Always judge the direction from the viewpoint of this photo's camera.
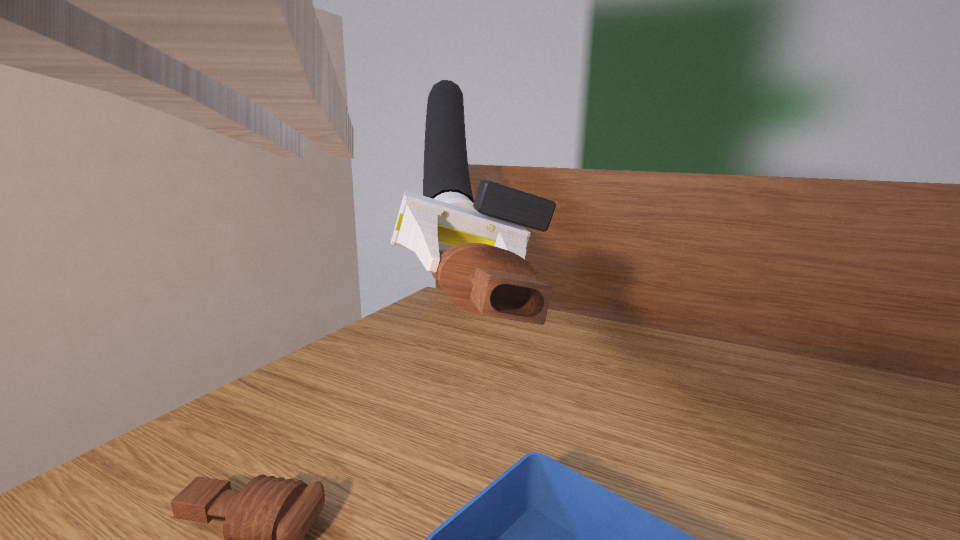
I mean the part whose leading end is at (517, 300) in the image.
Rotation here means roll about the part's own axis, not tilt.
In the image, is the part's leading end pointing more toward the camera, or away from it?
toward
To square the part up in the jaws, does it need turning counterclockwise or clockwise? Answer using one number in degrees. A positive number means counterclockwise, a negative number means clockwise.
-5
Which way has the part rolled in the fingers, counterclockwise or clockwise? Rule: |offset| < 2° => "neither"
counterclockwise
